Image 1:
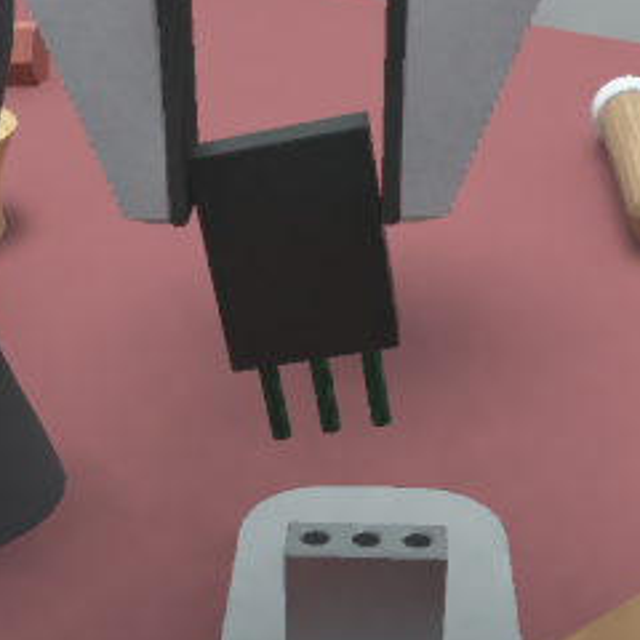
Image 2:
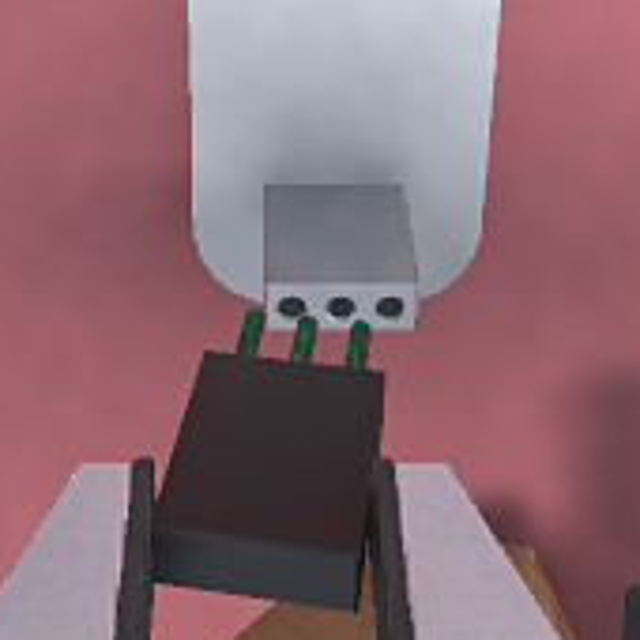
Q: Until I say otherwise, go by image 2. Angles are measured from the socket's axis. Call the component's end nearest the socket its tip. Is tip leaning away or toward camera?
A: away
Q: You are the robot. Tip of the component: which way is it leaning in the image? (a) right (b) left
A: a
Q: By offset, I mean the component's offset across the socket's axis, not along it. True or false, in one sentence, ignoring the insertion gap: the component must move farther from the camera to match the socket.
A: True, it must move farther from the camera.
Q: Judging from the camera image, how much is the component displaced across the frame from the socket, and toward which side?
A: 3.3 mm toward the left
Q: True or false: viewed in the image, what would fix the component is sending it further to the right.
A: True
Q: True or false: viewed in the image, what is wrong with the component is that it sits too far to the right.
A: False
